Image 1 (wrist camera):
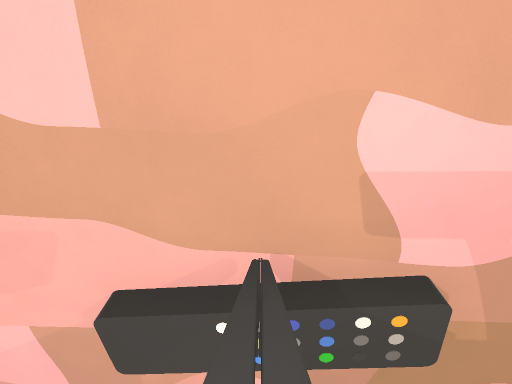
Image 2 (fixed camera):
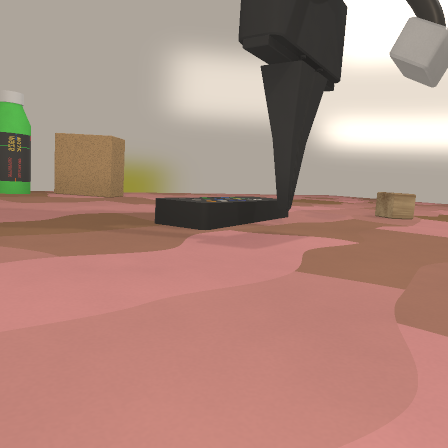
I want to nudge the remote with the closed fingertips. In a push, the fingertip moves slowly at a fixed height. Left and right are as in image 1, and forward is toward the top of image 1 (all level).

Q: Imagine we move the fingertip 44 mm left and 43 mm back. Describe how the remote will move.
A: It slides, and turns counterclockwise by about 15° (seen from above).
